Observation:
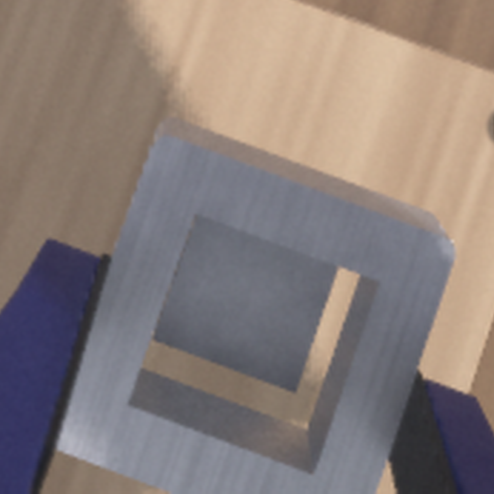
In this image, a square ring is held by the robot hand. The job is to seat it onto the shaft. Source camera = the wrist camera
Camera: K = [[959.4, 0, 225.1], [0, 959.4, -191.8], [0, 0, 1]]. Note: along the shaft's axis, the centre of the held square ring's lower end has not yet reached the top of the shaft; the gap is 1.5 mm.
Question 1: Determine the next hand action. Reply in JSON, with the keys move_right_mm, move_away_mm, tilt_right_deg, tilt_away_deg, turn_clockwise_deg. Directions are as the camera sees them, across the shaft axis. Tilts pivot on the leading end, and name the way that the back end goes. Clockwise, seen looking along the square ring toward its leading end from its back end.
{"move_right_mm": 0.0, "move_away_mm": -1.0, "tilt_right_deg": 0, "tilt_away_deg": 0, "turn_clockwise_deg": 0}
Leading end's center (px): [251, 308]
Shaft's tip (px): [250, 292]
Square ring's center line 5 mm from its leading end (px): [253, 330]
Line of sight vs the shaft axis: 23°
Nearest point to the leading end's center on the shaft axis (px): [250, 298]
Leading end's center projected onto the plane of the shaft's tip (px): [251, 301]
